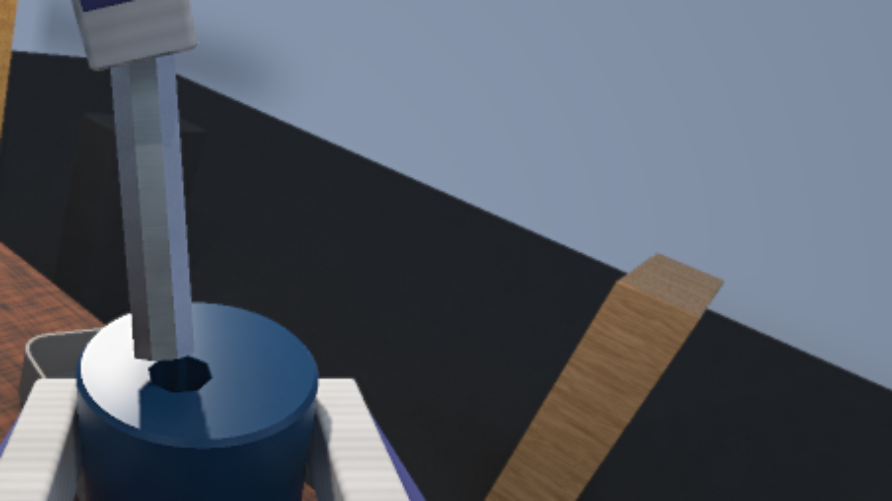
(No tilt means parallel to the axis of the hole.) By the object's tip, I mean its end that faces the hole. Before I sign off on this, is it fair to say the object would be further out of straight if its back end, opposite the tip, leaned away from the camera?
Yes
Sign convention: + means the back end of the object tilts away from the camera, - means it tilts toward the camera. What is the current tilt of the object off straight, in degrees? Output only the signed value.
+21
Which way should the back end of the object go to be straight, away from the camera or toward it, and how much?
Toward the camera, 21 degrees.
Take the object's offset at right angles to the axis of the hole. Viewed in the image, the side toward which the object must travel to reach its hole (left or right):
Right
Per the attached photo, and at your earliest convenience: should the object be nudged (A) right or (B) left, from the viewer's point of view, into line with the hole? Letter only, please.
A
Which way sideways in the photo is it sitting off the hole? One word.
left
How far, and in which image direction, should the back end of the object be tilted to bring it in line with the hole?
5° to the right
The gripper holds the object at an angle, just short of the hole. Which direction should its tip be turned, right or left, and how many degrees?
Left, 5 degrees
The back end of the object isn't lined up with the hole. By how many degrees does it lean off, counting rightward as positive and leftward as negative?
-5°
